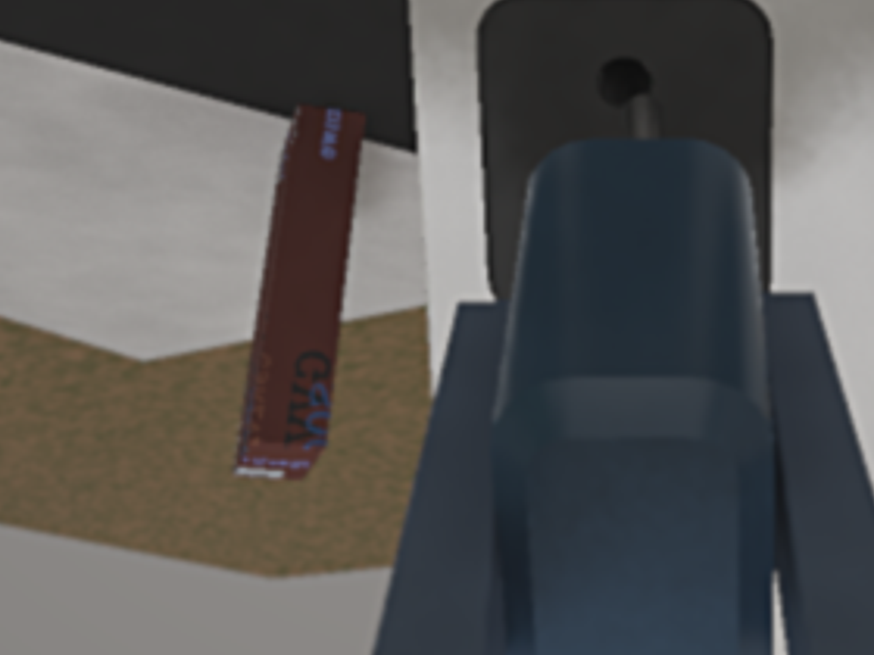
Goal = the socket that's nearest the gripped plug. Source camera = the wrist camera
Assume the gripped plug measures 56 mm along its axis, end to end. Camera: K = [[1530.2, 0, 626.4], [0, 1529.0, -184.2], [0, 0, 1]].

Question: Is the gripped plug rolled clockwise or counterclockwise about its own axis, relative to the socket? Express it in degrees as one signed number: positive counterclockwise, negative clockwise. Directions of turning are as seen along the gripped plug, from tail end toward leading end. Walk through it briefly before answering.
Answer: Across its leading end, its midline runs from [626, 187] to [664, 187]
Matched to the socket, that would run from [626, 187] to [664, 187]
So it's rolled about 0°
So: 0
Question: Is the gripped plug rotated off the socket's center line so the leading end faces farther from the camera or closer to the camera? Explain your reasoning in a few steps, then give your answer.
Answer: If it were straight, the gripped plug would be seen about 28° from end-on
It's seen about 33° from end-on
Its tail end leans 33 - 28 = 5° farther from the camera, so its leading end points closer to the camera
So: Closer
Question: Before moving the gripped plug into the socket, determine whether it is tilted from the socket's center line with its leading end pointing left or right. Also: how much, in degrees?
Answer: Left, 1°
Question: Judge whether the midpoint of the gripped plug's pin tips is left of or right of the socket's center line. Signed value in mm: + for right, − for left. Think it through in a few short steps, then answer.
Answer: Leading end at [645, 187], socket at [626, 161]
Gap along the axis ≈ 5.3 mm
Pushed straight in, it lands at [646, 164]
Its miss has a component of 20.1 px right
Scale that way ≈ 8.96 px/mm
Offset = 20.1 / 8.96 = 2.2 mm
So: +2.2
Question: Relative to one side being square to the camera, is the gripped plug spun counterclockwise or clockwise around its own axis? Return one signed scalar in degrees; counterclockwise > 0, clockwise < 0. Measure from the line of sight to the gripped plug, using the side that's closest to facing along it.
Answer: +3
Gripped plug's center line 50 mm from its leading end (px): [637, 552]
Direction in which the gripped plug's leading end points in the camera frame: [0.02, -0.34, 0.94]
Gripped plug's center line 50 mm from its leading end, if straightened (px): [631, 502]
